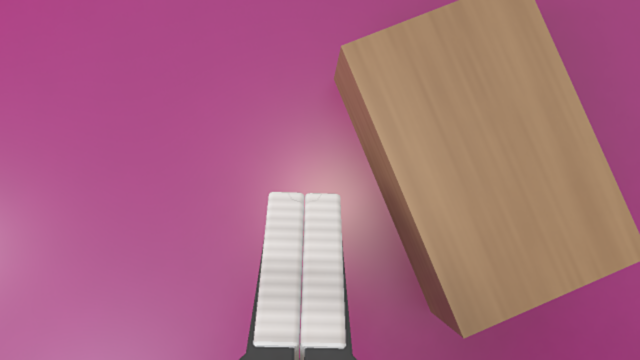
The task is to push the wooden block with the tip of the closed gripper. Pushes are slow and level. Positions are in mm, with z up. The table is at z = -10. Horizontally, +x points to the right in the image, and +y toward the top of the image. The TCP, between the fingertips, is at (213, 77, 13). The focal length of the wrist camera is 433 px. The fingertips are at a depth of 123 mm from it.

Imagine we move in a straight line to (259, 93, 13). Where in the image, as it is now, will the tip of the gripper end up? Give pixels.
(459, 160)

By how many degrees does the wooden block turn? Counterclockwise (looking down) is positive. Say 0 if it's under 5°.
0
